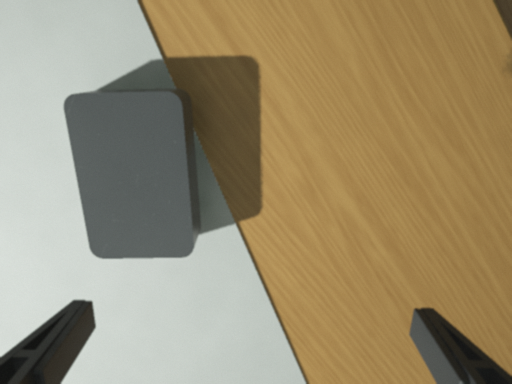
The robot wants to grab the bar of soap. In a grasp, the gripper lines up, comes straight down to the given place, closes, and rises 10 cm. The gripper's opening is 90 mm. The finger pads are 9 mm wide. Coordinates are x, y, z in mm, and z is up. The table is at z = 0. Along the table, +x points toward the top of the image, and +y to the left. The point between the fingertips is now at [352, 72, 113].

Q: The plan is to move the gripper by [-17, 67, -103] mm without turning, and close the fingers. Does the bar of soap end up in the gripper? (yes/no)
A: yes
